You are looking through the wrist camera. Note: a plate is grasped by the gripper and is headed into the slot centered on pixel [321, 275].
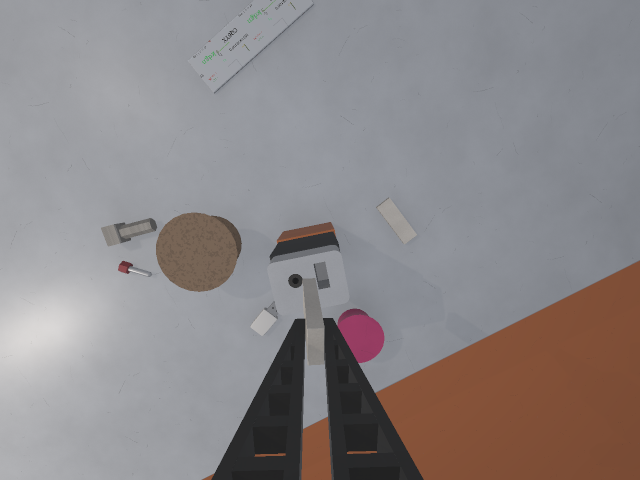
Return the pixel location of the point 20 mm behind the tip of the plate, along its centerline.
(311, 311)
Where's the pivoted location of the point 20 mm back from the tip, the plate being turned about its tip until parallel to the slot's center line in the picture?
(308, 306)
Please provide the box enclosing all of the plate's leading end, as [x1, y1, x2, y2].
[302, 277, 315, 306]
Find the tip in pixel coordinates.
(309, 292)
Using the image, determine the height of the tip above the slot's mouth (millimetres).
33.8 mm
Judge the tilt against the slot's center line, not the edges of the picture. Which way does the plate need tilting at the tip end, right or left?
Right
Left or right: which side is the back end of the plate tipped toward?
Right
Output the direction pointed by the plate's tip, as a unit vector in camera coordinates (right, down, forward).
[-0.09, -0.30, 0.95]
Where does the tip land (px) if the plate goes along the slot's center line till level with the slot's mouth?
(309, 275)
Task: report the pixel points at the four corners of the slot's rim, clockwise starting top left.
(313, 263), (325, 261), (330, 287), (318, 289)
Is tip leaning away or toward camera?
toward
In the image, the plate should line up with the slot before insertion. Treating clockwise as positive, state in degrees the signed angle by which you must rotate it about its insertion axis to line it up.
-11°
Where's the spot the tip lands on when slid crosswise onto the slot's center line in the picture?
(323, 292)
